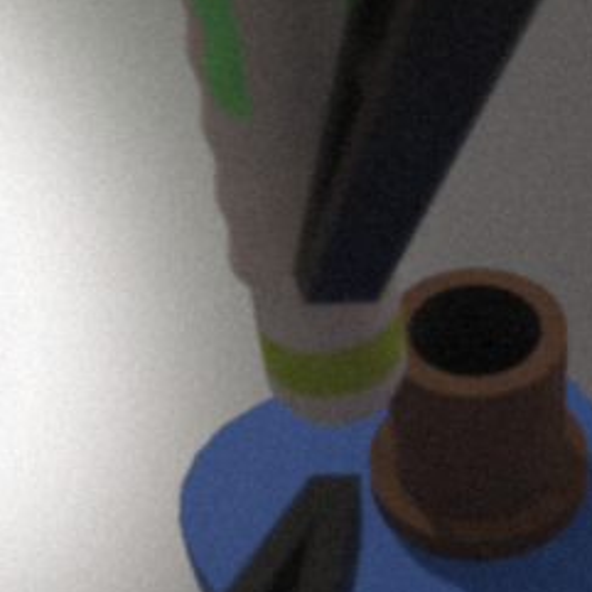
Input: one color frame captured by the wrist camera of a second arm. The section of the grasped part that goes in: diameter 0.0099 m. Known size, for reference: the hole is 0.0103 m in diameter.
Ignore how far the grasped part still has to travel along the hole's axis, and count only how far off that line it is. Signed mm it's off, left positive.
10.3 mm
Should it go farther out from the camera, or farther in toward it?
Farther out from the camera, 6.9 mm.
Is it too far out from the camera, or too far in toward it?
Too far in toward the camera, 6.9 mm.
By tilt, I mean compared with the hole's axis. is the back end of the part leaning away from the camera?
yes
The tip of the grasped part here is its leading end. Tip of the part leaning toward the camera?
Yes
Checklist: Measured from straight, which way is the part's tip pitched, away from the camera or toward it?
The tip is pitched 2° toward the camera.
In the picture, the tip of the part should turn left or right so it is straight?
left
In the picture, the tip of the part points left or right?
right
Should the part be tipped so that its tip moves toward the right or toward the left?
Its tip should move toward the left.
